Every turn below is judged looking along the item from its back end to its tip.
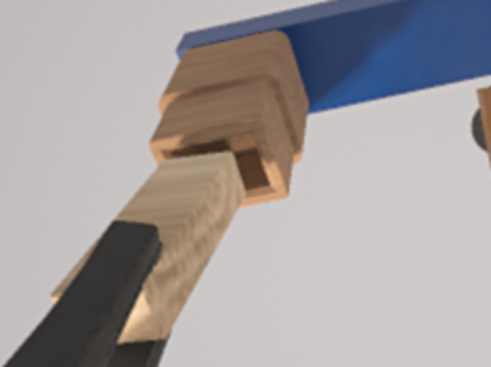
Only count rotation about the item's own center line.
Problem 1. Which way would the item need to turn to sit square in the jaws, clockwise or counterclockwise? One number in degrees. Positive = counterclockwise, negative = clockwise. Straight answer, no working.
-16
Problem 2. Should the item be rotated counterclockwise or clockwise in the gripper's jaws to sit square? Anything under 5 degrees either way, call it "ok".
Clockwise
